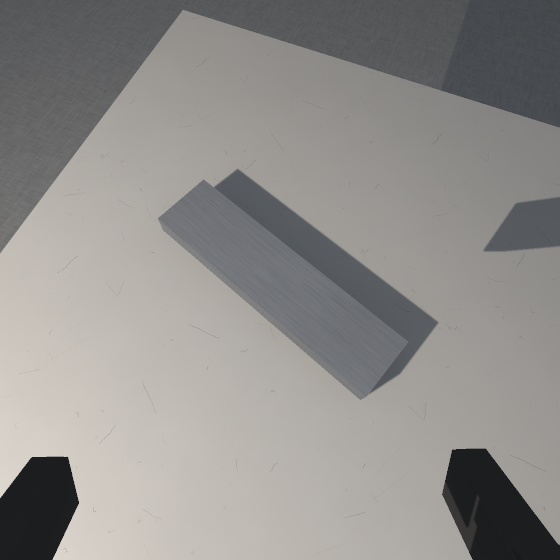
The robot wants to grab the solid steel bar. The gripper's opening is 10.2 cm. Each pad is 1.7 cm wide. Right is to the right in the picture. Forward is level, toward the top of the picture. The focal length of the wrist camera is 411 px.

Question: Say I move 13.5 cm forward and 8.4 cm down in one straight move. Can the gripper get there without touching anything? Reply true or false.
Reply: true

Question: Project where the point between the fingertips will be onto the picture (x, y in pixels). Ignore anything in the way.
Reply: [266, 214]

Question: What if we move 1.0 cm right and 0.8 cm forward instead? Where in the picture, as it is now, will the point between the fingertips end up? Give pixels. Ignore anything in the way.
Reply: [301, 446]

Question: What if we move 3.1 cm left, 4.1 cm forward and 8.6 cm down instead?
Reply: [204, 375]

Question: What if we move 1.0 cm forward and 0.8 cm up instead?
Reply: [264, 436]
